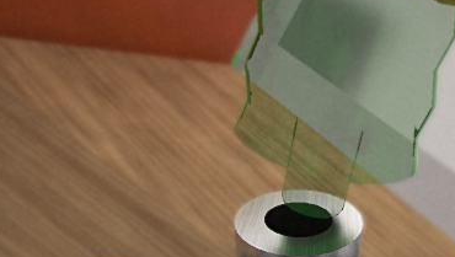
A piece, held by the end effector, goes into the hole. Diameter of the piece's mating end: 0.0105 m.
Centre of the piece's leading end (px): x=312, y=202
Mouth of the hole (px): x=298, y=218
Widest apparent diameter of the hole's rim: 68 px
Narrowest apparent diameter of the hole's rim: 35 px
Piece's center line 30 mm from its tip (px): x=354, y=18
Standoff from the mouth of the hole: 2.3 mm
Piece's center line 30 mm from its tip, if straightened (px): x=316, y=14
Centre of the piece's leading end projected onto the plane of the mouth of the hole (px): x=311, y=214
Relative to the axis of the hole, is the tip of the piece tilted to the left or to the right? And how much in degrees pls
Left, 10 deg
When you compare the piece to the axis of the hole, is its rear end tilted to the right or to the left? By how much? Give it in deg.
Right, 10 deg
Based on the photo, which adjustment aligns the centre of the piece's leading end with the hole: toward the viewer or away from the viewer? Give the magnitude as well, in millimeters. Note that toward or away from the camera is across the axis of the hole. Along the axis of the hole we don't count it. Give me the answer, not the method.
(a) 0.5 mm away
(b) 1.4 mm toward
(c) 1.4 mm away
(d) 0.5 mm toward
b
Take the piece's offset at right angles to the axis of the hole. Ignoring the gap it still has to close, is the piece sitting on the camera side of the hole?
No
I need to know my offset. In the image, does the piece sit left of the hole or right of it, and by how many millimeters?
Right of it, 2.2 mm
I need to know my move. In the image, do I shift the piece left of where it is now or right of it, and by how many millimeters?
Left of it, 2.2 mm
